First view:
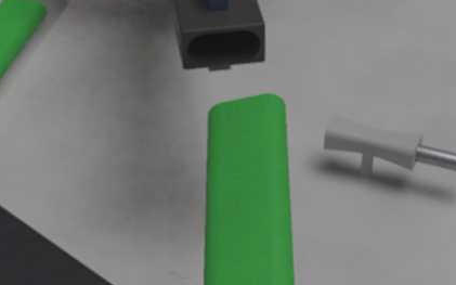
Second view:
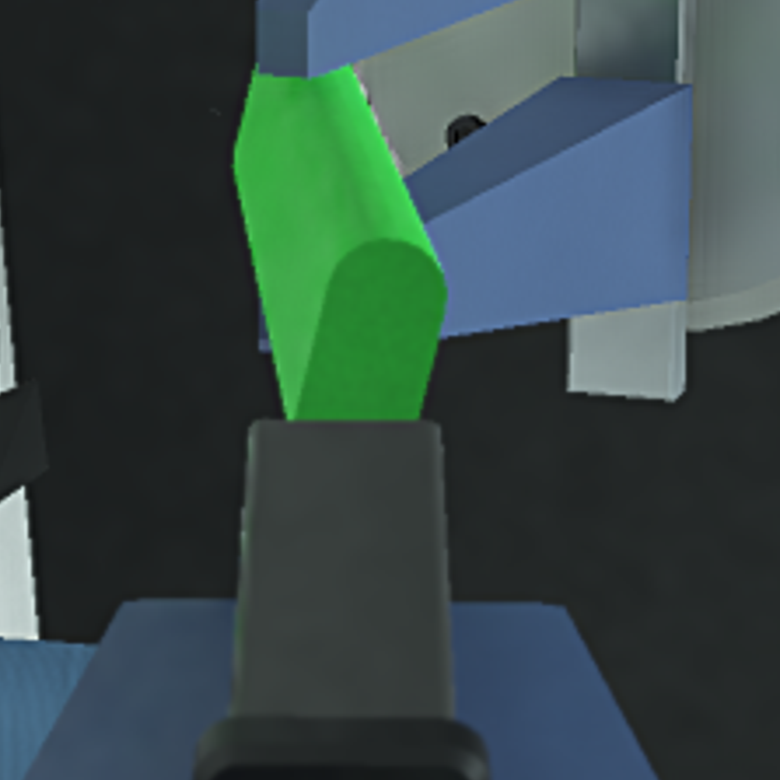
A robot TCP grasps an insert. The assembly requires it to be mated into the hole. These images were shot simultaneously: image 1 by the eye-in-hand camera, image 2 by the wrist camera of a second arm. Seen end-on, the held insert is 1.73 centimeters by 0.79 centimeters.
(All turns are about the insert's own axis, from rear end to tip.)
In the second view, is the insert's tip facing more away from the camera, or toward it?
Toward
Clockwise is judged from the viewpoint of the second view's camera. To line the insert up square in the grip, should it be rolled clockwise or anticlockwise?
Anticlockwise
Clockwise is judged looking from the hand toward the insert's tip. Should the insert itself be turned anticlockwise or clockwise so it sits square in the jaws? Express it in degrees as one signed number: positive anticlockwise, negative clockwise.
-14
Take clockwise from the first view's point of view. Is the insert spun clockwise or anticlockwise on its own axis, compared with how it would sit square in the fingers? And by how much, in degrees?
14° anticlockwise
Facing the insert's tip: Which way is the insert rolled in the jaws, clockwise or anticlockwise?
Clockwise
